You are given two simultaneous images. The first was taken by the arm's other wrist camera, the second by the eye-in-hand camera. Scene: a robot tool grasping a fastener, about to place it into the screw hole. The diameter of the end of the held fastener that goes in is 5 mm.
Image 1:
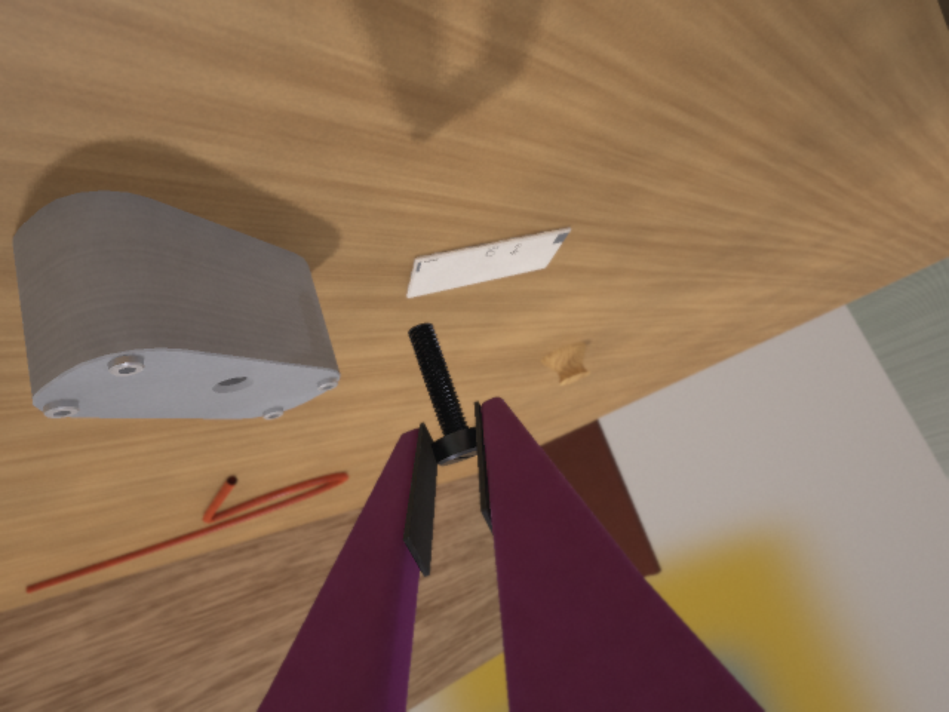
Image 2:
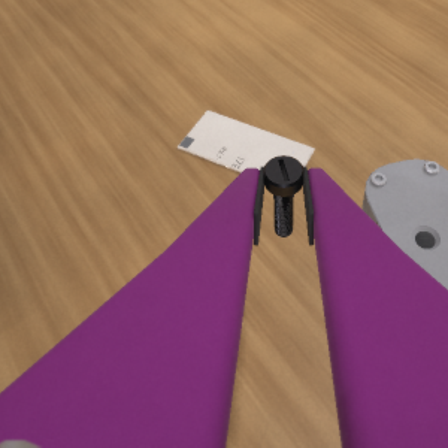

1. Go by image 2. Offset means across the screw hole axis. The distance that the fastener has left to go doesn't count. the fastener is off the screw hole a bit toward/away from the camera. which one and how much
toward, 8.6 mm
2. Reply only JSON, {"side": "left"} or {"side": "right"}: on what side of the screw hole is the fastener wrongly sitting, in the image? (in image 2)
{"side": "left"}
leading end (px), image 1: (420, 328)
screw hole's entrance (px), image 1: (233, 385)
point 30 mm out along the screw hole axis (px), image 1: (270, 541)
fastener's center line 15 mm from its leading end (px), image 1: (446, 405)
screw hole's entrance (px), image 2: (425, 237)
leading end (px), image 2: (283, 229)
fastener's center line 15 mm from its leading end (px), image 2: (283, 194)
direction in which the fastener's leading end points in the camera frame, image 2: [0.00, 0.73, 0.68]
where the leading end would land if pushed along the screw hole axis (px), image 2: (283, 238)
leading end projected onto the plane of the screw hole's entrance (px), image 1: (413, 309)
